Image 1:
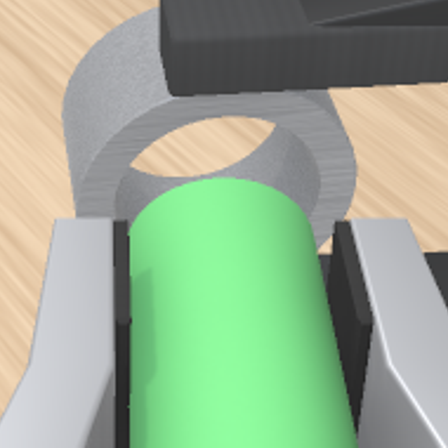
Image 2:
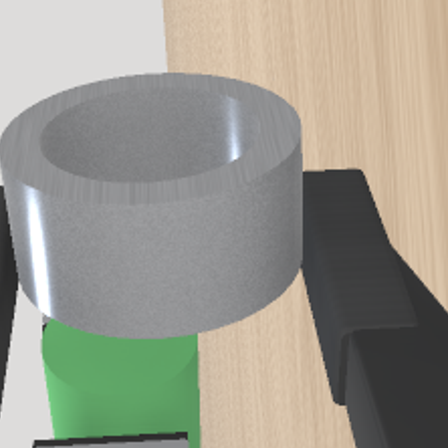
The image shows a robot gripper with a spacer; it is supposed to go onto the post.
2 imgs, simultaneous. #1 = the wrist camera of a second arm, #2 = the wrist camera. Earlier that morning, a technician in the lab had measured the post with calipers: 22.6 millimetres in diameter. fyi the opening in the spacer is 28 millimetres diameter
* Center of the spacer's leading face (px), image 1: (218, 197)
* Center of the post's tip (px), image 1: (219, 250)
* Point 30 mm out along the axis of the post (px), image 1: (201, 91)
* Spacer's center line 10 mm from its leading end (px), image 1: (203, 146)
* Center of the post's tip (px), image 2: (119, 338)
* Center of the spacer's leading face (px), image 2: (160, 256)
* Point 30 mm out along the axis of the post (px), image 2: (104, 165)
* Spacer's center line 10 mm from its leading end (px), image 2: (154, 191)
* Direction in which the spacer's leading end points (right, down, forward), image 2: [0.06, 0.86, 0.50]
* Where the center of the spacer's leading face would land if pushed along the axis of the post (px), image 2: (165, 342)
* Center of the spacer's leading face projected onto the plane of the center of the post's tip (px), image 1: (229, 290)
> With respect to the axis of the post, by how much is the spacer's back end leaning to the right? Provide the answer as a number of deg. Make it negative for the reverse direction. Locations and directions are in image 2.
-1.4
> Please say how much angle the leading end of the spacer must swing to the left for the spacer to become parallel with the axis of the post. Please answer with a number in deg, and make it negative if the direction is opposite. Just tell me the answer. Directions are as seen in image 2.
1.4
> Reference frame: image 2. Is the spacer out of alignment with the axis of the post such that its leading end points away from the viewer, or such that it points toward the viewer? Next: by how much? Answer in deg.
7.2 degrees toward
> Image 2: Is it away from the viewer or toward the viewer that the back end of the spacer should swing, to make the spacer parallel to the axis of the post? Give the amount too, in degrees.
7.2 degrees toward
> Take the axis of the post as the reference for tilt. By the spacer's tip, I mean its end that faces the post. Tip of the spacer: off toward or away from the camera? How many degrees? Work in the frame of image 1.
Away, 2.6°
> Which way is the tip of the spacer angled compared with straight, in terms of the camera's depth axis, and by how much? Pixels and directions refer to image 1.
Away from the camera, 2.6°
